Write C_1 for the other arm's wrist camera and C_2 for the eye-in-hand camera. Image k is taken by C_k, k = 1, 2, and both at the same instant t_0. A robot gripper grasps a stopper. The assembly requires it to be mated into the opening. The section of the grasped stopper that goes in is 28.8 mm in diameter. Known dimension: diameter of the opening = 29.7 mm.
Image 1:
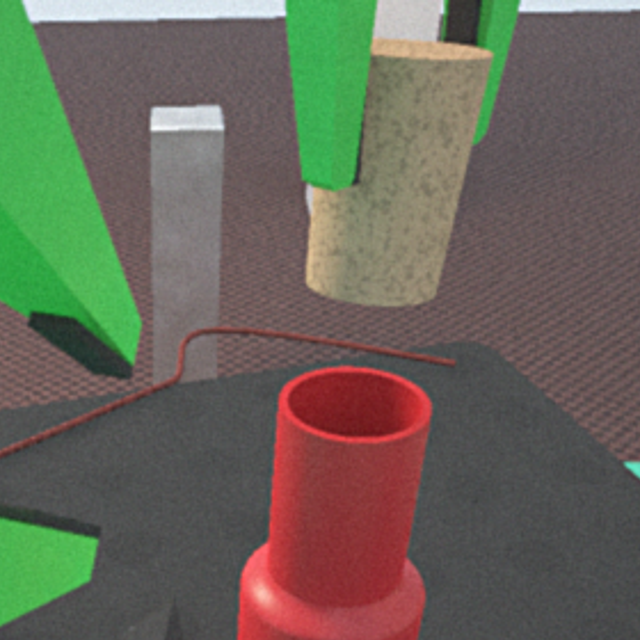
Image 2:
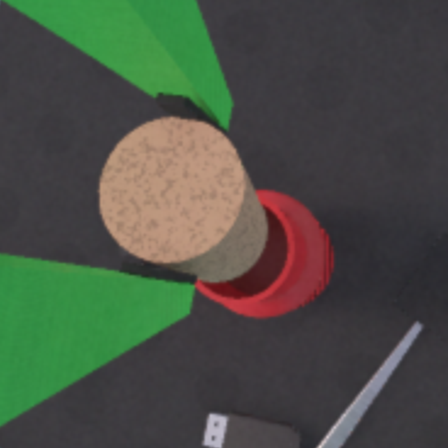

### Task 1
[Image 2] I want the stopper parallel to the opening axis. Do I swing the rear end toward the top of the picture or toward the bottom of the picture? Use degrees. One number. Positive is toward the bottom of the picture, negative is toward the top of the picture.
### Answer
7.6

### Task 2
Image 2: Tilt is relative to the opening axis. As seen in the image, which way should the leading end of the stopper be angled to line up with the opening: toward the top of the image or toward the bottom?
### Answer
top

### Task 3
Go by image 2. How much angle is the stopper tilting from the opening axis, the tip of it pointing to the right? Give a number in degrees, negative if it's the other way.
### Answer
1.1

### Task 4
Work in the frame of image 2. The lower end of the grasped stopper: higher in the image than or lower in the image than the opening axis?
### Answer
Higher

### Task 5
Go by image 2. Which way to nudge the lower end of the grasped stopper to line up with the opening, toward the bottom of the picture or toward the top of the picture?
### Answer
Down
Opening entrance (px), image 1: [354, 403]
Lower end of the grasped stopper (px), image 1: [370, 285]
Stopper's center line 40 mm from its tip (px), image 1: [404, 74]
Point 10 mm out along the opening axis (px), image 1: [359, 362]
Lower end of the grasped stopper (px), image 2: [215, 230]
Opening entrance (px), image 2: [237, 247]
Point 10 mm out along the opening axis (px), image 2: [231, 246]
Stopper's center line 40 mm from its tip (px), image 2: [175, 193]
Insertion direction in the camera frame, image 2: [0.18, -0.05, 0.98]
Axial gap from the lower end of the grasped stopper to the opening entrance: 26 mm
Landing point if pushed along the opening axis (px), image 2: [232, 235]
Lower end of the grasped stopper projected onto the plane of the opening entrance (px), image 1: [356, 394]
